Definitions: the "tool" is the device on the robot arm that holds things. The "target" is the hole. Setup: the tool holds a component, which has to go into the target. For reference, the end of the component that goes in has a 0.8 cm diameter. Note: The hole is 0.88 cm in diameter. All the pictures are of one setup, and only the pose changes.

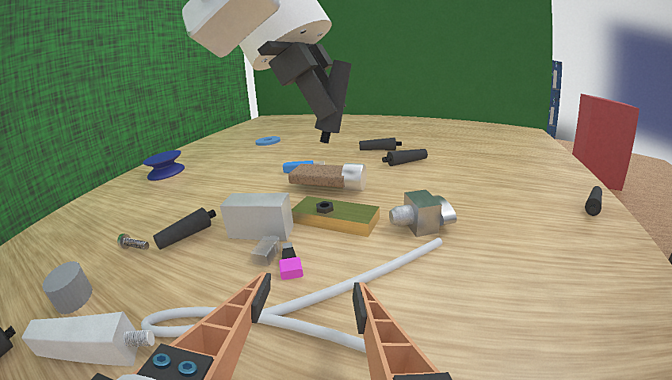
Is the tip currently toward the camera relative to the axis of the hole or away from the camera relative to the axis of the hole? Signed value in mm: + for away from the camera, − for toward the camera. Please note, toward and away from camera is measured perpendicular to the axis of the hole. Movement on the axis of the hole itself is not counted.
-1.1
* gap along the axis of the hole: 58.2 mm

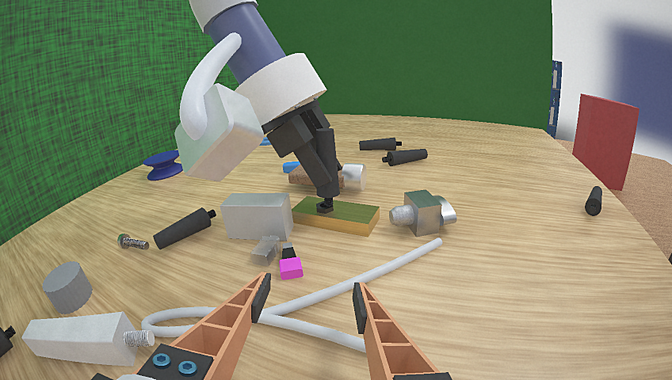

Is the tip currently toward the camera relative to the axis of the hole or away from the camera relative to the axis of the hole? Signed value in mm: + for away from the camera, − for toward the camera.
-1.7
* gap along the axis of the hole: 1.2 mm

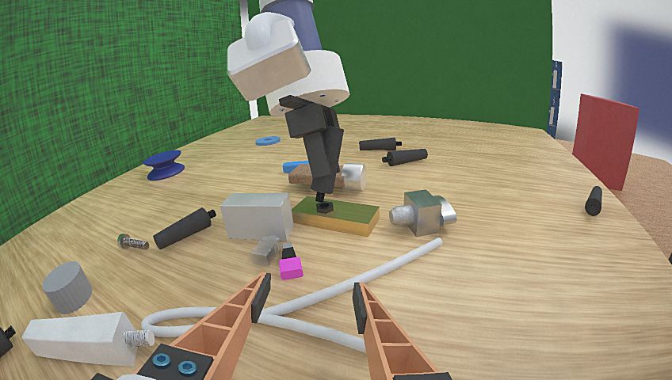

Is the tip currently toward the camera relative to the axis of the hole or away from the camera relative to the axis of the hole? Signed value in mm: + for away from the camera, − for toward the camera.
1.6
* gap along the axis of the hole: 3.6 mm

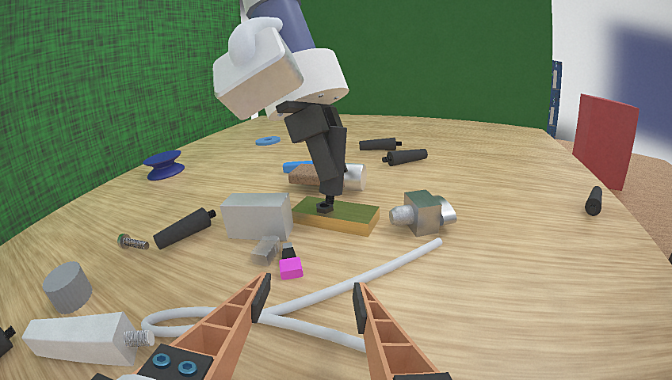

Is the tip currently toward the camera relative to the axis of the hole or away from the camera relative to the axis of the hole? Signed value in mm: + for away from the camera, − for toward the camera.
-4.8
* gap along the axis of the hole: 3.6 mm

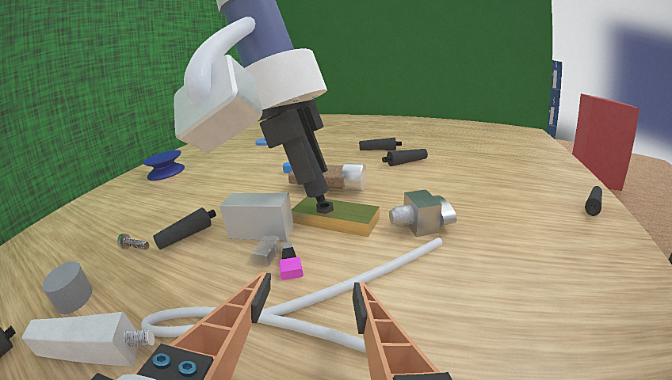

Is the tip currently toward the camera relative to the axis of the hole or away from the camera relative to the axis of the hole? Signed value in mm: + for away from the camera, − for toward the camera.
1.0
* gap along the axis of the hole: 3.0 mm

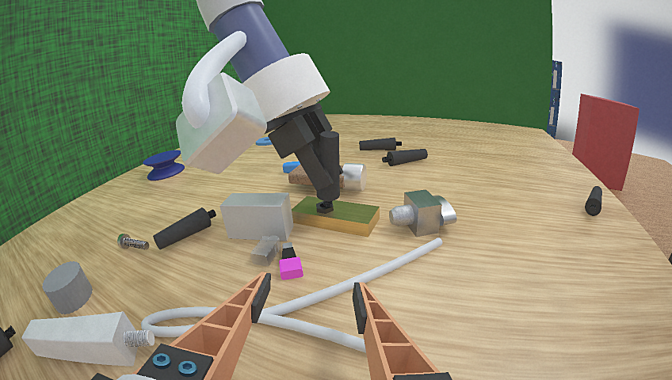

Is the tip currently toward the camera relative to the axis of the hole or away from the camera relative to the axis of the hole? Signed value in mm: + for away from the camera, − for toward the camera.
-0.8
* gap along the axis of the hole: 0.8 mm

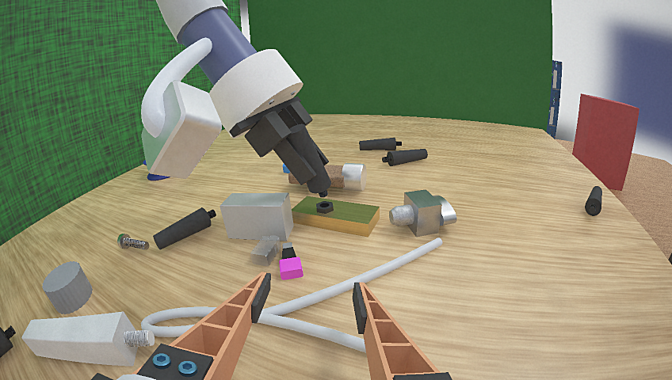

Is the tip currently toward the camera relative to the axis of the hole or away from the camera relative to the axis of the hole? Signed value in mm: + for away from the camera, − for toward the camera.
-0.3
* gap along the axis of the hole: 10.2 mm
